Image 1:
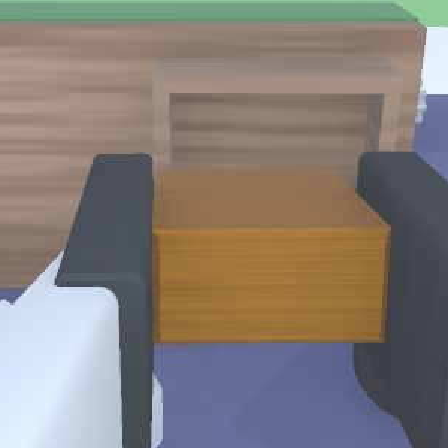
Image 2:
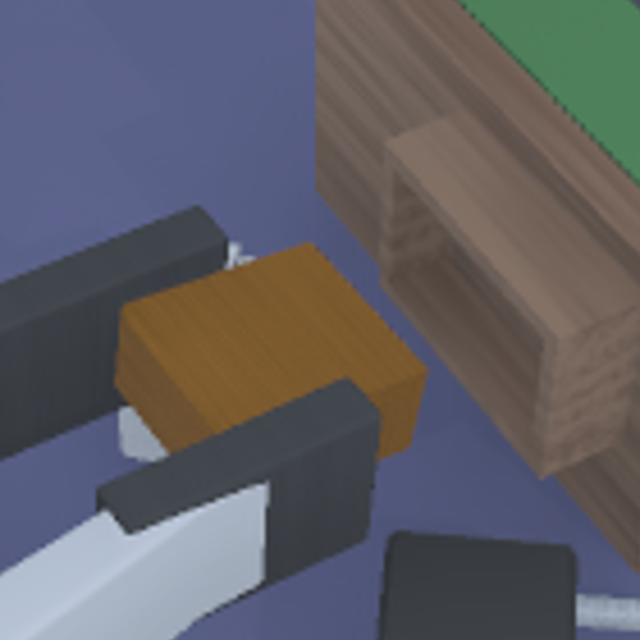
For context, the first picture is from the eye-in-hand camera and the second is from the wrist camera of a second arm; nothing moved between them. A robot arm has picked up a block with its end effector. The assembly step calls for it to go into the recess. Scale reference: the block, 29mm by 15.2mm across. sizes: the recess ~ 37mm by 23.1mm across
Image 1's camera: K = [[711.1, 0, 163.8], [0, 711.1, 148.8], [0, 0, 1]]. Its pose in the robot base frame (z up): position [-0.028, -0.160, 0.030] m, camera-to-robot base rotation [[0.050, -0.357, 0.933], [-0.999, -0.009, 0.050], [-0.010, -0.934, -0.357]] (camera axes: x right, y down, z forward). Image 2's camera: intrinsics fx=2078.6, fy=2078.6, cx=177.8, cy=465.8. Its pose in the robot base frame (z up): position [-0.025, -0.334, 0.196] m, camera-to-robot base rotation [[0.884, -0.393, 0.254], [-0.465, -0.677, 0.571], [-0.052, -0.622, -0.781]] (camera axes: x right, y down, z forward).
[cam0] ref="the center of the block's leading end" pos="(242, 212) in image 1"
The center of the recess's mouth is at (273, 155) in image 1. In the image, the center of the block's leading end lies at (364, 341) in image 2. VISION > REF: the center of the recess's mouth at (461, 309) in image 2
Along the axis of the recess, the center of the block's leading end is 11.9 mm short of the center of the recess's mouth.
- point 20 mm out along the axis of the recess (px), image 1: (285, 203)
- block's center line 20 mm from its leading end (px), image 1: (258, 254)
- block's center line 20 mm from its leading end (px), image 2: (244, 386)
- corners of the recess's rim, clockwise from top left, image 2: (393, 168), (544, 339), (529, 452), (389, 283)
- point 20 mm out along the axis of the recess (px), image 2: (336, 364)
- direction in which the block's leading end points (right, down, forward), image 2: [0.85, -0.33, 0.40]
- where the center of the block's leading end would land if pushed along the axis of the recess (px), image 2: (436, 310)
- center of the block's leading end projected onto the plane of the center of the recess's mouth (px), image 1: (238, 183)

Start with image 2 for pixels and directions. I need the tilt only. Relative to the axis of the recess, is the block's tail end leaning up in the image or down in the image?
up

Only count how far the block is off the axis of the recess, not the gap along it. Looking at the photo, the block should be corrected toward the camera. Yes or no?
Yes

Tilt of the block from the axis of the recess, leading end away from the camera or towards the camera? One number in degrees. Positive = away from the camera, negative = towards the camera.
9

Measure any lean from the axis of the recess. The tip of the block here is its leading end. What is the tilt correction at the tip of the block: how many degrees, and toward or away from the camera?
9° toward the camera

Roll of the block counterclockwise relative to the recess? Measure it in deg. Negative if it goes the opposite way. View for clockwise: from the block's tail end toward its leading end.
0

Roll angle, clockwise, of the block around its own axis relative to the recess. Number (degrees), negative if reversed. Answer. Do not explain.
0
